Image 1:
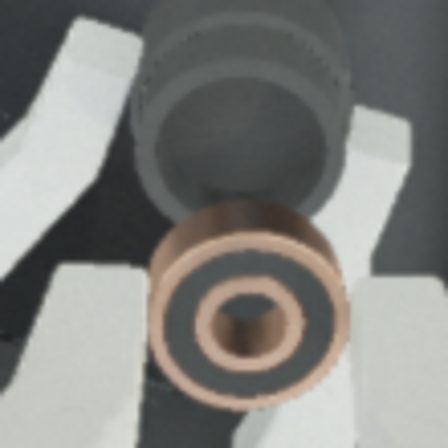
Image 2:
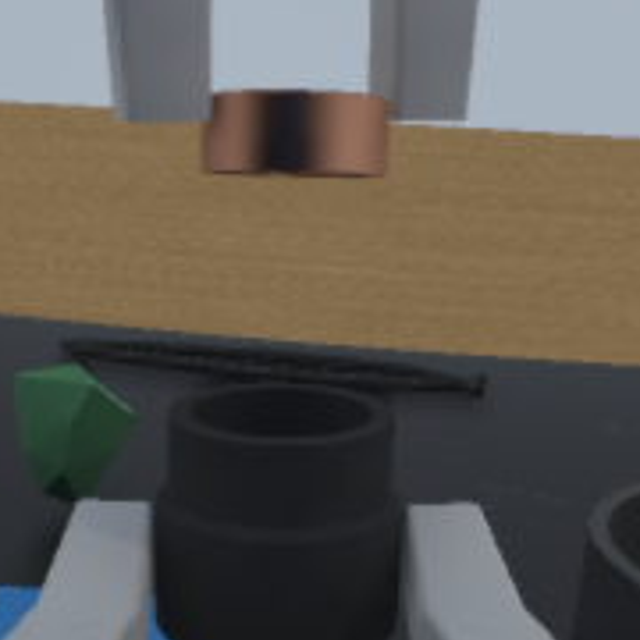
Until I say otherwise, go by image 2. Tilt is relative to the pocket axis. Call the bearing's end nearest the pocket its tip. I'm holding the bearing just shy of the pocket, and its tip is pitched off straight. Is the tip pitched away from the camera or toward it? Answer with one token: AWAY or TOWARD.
TOWARD
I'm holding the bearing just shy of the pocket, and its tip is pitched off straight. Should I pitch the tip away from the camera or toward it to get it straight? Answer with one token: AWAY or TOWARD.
AWAY
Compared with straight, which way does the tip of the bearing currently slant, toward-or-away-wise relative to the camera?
Toward the camera
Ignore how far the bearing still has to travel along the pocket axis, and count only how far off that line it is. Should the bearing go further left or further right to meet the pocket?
left
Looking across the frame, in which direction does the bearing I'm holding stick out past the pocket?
To the right.
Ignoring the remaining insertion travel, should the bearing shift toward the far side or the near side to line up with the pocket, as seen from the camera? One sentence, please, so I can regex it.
It should shift toward the far side.
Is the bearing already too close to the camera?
Yes
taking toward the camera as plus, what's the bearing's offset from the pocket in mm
+0.9 mm
